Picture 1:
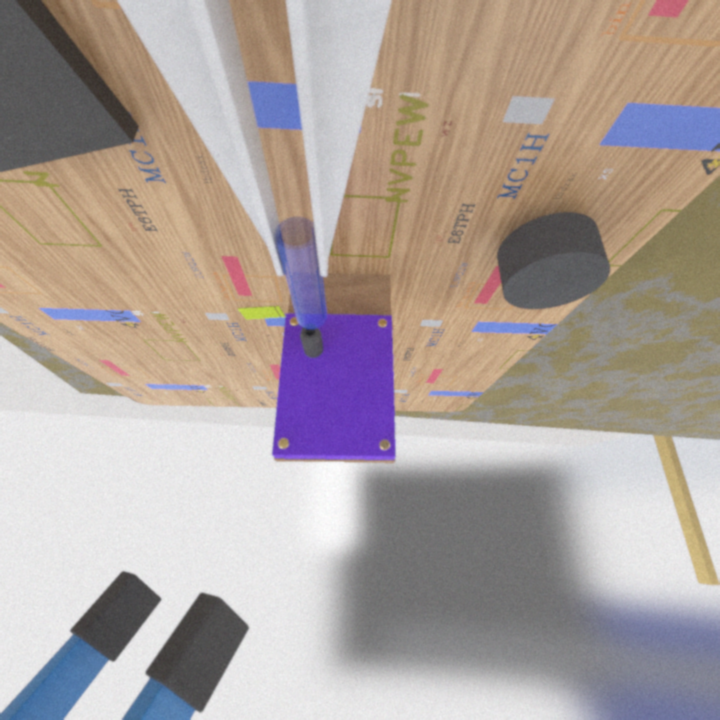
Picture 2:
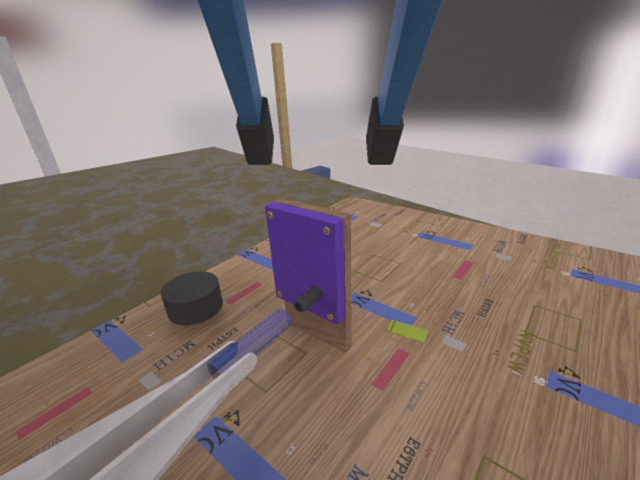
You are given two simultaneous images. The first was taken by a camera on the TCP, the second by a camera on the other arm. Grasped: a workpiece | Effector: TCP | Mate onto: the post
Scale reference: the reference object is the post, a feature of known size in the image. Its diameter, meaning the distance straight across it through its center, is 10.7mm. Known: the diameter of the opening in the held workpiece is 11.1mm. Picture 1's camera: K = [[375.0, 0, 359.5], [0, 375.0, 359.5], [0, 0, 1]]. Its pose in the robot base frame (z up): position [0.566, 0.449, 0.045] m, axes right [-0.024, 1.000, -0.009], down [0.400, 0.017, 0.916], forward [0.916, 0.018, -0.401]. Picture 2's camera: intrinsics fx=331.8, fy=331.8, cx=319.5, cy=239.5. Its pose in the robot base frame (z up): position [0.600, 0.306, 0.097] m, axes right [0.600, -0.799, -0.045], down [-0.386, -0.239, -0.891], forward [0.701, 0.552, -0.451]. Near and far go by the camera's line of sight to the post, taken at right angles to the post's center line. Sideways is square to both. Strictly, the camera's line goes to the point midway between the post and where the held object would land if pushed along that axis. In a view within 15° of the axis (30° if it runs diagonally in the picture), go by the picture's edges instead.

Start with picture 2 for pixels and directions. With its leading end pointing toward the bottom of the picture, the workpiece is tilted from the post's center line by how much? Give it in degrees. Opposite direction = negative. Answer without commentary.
0
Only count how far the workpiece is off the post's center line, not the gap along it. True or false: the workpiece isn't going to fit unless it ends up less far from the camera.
True
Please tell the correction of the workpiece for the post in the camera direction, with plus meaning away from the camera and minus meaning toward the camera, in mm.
-2.5 mm
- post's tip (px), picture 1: (309, 331)
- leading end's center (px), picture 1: (311, 316)
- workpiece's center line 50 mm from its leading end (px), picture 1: (298, 240)
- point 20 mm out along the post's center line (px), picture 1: (305, 309)
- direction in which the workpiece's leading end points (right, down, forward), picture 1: [-0.02, 0.40, 0.92]
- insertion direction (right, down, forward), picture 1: [-0.02, 0.40, 0.92]
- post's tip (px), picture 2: (298, 307)
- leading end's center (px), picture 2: (284, 317)
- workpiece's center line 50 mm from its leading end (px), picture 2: (221, 369)
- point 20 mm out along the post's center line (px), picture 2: (277, 324)
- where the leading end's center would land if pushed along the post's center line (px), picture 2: (296, 307)
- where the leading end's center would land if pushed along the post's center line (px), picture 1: (314, 328)
